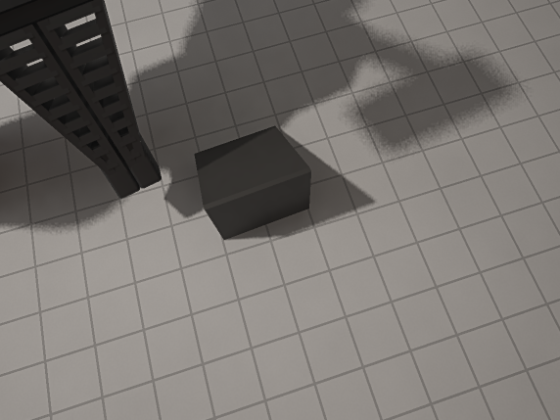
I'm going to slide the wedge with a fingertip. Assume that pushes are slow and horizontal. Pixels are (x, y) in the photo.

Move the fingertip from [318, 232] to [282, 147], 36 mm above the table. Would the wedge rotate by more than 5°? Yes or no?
Yes
